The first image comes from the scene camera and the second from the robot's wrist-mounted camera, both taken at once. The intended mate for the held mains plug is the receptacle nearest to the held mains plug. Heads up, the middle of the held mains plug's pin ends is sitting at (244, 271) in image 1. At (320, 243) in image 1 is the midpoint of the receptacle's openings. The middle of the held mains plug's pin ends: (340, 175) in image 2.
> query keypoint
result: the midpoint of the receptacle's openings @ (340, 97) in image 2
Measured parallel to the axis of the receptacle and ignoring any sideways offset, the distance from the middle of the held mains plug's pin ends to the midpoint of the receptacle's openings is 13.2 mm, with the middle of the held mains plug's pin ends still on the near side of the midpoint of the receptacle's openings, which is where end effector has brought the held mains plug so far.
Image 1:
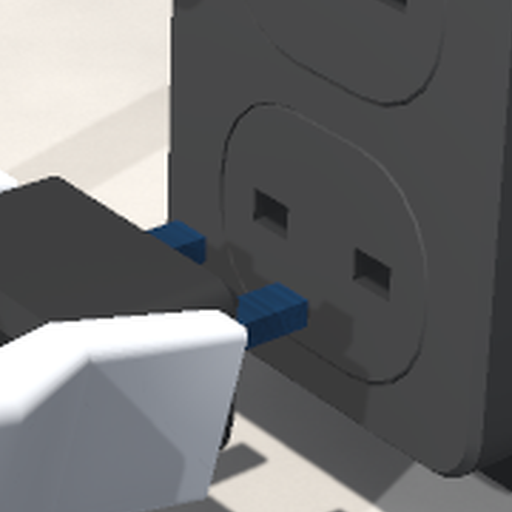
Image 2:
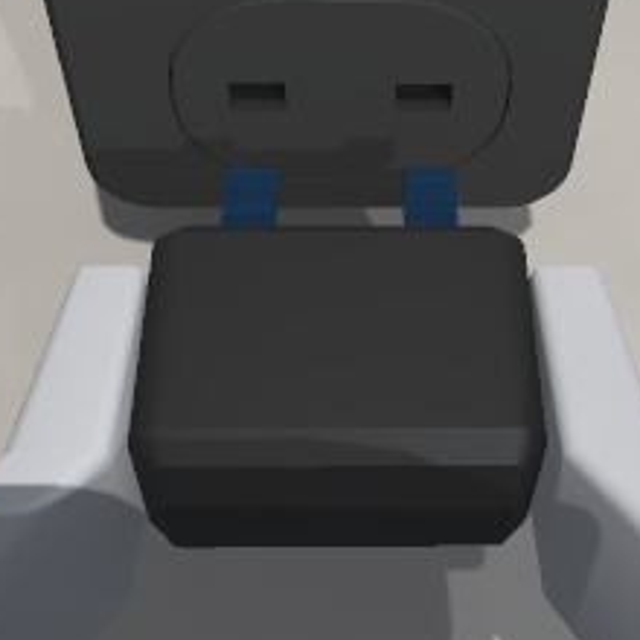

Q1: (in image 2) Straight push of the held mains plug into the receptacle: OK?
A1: Yes. It's lined up and straight, so slide it straight in.
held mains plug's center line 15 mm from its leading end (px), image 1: (153, 303)
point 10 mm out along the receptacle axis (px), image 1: (263, 264)
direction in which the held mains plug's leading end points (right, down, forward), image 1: [0.68, -0.23, 0.69]
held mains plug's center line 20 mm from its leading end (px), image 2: (339, 310)
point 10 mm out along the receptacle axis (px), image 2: (340, 155)
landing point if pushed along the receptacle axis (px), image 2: (340, 97)
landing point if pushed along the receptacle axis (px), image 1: (320, 243)
